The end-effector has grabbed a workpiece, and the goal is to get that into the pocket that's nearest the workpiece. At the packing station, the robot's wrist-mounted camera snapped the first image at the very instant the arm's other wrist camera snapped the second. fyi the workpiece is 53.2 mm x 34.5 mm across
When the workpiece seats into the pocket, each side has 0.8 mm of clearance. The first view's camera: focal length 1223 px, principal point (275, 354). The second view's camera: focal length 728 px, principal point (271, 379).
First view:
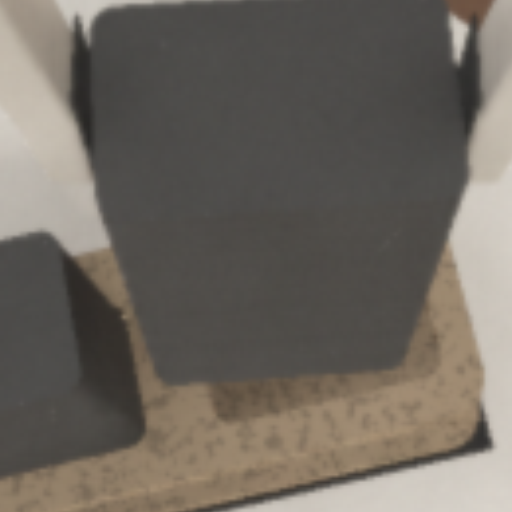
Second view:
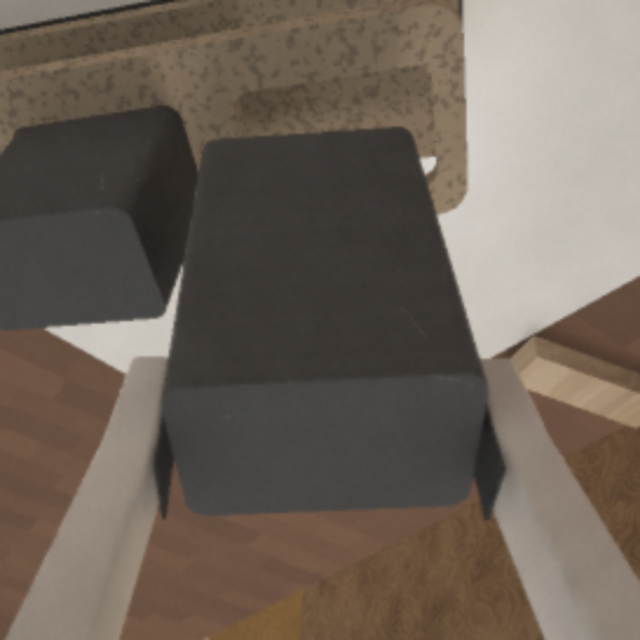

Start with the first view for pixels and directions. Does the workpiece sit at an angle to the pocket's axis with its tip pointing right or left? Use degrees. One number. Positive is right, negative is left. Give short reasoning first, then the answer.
Tip at (276, 300)
50 mm back along its center line: (276, 207)
If it were straight, that would be at (240, 215)
The difference has a component of 36.1 px right
At about 5.73 px/mm, that's 36.1 / 5.73 = 6.3 mm
Its back end leans asin(6.3 / 50) = 7° that way, so its tip points left
Answer: -7
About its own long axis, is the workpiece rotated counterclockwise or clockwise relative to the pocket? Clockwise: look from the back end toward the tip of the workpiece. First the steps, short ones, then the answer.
Across its tip, its midline runs from (151, 309) to (399, 291)
Matched to the pocket, that would run from (153, 325) to (397, 276)
So it's rolled about 8° clockwise
Answer: clockwise
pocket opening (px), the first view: (313, 328)
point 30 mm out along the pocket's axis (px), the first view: (300, 289)
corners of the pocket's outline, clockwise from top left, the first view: (186, 284), (408, 230), (446, 373), (215, 427)
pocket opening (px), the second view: (337, 141)
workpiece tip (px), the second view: (309, 195)
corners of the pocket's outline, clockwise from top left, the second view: (230, 94), (430, 63), (438, 185), (259, 206)
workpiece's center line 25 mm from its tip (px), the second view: (312, 248)
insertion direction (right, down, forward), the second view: [0.13, -0.70, 0.70]
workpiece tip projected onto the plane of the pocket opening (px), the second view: (318, 145)
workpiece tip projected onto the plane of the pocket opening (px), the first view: (290, 335)
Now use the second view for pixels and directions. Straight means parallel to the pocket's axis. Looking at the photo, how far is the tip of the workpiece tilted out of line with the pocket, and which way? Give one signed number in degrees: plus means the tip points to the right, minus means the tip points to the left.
-7°
